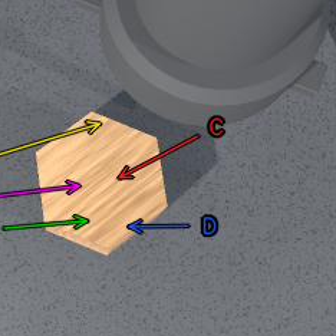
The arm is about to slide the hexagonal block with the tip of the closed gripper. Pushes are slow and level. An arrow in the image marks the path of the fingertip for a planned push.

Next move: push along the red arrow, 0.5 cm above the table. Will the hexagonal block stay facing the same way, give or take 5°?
Yes.
